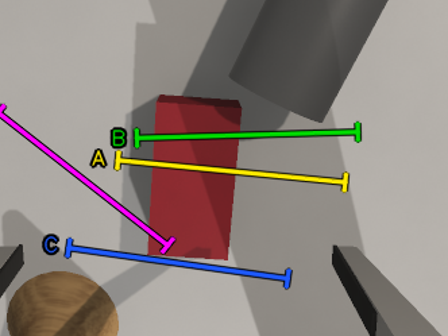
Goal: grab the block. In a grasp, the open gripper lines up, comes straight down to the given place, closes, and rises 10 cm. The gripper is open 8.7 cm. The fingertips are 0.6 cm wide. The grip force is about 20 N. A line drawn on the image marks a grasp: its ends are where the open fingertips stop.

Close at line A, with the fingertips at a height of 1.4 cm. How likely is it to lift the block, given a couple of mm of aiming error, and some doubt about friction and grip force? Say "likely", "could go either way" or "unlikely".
likely
